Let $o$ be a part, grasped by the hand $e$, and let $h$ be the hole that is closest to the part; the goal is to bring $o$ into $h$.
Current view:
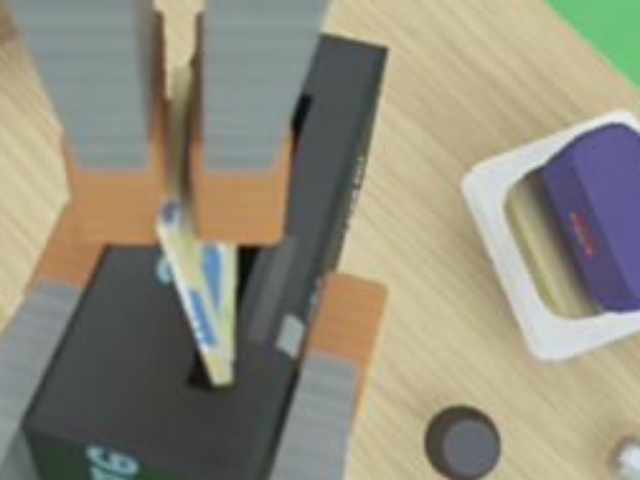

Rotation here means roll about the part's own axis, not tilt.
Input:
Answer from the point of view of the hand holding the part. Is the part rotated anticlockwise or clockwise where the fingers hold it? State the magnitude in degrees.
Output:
clockwise, 2°
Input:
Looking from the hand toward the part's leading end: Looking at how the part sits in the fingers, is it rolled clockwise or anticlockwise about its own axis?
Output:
clockwise
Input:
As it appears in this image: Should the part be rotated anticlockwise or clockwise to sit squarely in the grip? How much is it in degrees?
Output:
anticlockwise, 2°
